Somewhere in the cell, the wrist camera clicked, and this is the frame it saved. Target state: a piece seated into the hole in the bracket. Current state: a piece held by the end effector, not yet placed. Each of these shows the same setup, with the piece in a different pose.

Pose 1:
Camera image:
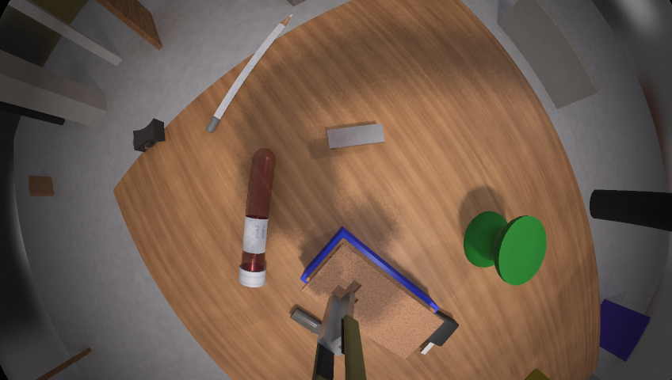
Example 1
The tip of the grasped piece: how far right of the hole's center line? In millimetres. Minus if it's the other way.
-3.5
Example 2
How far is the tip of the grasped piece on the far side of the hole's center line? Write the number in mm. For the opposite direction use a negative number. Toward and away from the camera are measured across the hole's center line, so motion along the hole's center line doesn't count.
+3.5
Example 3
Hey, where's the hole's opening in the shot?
[349, 291]

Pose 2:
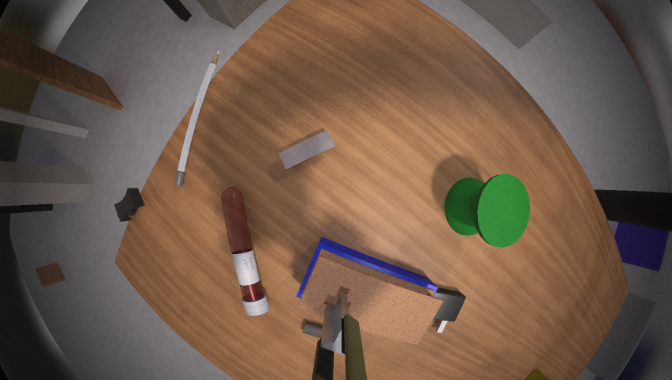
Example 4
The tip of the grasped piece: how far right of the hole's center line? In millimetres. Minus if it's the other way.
-0.4
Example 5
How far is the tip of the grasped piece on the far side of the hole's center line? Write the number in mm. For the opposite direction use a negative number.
-0.2
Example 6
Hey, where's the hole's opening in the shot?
[340, 297]

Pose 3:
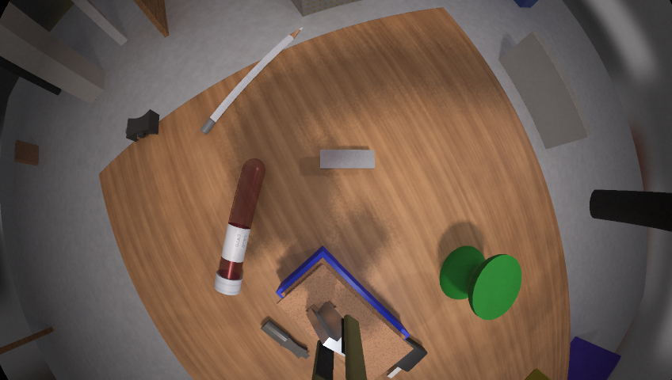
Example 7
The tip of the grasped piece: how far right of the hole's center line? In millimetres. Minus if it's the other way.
-1.3
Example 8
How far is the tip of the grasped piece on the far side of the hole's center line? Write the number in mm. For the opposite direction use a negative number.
-1.2
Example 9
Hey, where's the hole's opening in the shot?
[323, 311]

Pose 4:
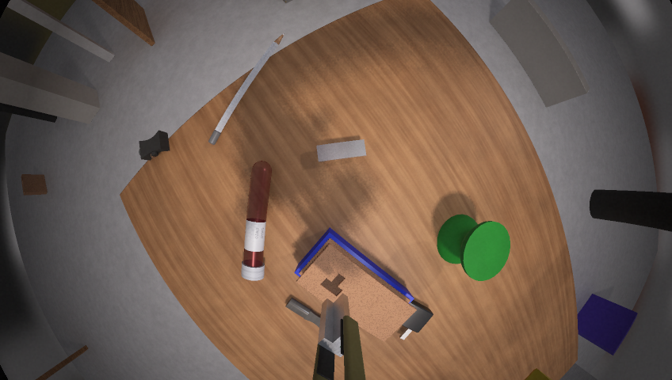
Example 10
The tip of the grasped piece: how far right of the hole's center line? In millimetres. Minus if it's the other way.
+1.5
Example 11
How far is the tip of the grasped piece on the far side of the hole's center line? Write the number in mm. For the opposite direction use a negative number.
-2.2
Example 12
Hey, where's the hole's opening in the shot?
[335, 283]

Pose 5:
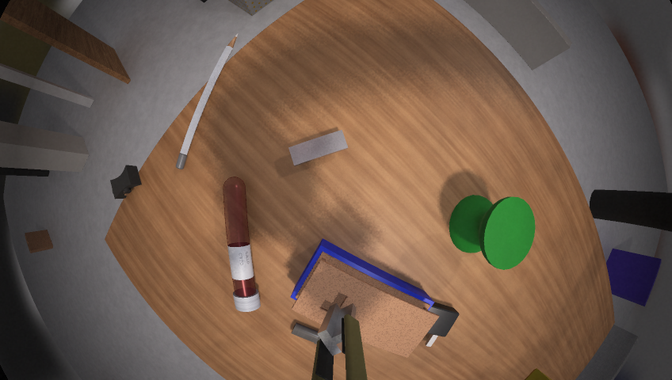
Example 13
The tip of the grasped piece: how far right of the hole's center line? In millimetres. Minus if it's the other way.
+5.3
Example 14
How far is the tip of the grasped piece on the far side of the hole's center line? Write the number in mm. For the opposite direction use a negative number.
+3.0
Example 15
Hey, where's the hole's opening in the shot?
[336, 304]

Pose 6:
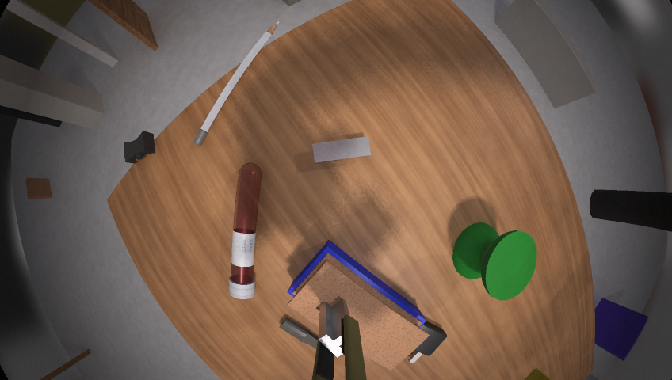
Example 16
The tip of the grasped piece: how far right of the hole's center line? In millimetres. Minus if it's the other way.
+1.4
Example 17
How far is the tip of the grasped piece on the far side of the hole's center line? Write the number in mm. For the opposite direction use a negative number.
-1.8
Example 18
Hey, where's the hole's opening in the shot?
[333, 307]

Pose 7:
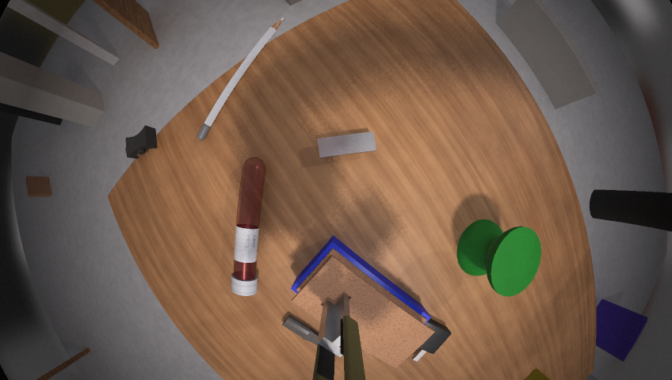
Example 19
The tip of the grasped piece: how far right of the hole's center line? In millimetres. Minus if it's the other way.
0.0
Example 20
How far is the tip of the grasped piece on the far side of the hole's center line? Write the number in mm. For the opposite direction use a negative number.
0.0
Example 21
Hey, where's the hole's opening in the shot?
[338, 303]
